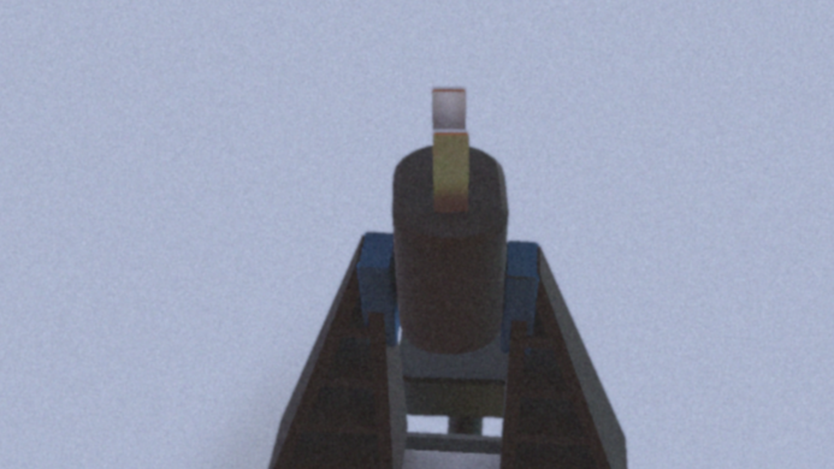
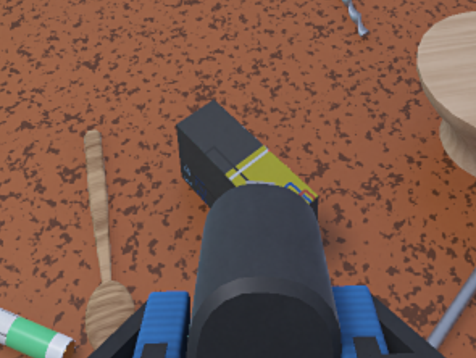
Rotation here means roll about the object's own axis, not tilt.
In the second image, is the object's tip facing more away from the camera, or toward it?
away
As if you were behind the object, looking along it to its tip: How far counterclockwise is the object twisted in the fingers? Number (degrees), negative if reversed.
-6.4
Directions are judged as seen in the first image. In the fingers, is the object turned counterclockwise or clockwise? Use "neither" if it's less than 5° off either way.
counterclockwise
